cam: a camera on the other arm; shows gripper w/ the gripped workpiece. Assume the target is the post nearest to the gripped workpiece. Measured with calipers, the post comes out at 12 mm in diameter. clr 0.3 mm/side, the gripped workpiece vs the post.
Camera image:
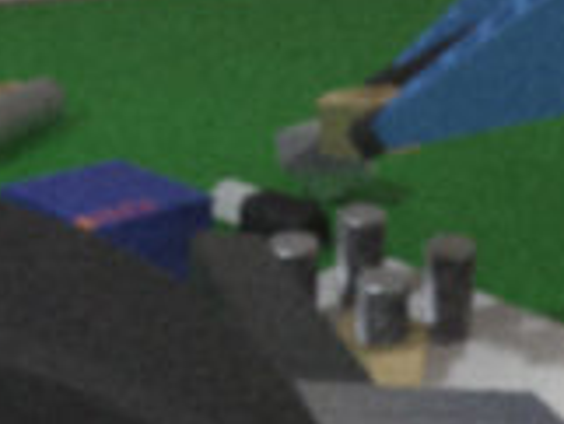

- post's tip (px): (383, 277)

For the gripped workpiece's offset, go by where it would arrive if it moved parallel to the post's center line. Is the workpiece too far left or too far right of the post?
left

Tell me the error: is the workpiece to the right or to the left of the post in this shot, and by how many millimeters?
To the left, 2.3 millimeters
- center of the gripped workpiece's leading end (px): (375, 146)

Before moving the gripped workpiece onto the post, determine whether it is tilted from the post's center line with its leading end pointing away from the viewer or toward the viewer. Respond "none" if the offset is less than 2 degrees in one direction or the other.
toward

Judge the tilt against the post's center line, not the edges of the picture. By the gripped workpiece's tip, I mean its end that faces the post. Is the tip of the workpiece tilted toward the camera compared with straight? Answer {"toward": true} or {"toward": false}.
{"toward": true}
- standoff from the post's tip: 31.6 mm
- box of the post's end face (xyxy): [356, 266, 410, 289]
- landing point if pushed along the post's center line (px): (372, 292)

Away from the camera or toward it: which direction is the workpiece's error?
Toward the camera.
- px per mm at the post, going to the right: 4.7
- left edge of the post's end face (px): (356, 277)
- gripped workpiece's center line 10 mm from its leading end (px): (370, 95)
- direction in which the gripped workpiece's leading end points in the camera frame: [0.14, 0.96, 0.23]
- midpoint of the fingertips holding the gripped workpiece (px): (365, 119)
